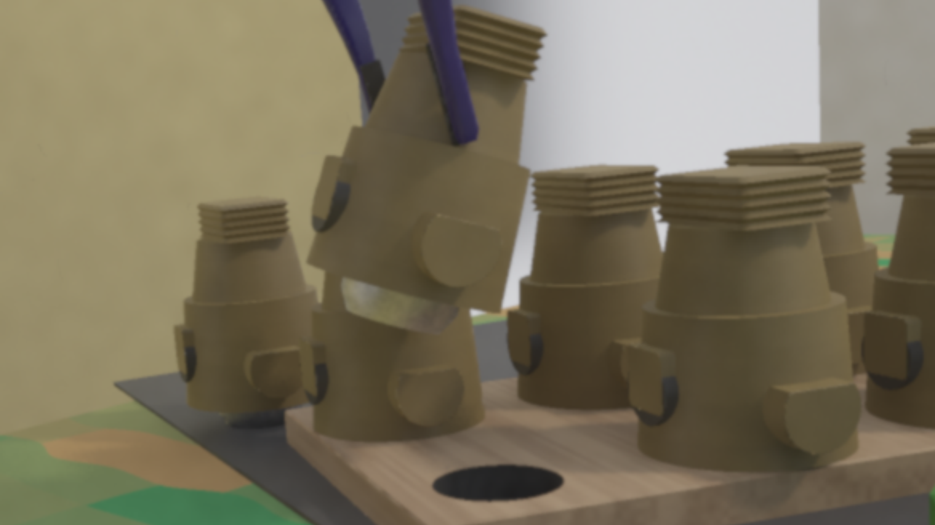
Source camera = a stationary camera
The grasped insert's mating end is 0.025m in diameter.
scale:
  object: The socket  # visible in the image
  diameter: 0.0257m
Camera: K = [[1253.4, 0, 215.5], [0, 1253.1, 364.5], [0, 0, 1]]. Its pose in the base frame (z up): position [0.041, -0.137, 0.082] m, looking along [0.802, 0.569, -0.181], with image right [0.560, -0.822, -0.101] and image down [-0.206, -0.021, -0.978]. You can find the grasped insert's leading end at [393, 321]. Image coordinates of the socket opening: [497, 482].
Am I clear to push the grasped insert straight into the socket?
No. Tilt the grasped insert's top 19° left and 4° to the near side, pivoting on its tip. Move the grasped insert 18.6 mm right and 18.0 mm to the near side. Then push it straight in.
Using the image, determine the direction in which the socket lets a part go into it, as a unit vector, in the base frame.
[0.00, 0.00, -1.00]
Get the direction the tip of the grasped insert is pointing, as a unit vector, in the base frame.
[-0.21, 0.27, -0.94]
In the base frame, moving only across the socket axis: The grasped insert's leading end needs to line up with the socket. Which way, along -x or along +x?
-x
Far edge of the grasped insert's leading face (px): [393, 316]
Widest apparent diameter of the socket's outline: 133 px
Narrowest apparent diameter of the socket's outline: 37 px
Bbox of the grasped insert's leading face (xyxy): [346, 308, 440, 334]
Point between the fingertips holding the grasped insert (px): [427, 147]
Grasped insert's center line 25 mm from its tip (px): [425, 204]
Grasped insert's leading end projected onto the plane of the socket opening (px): [404, 462]
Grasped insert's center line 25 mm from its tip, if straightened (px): [384, 201]
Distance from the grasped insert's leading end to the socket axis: 25.9 mm
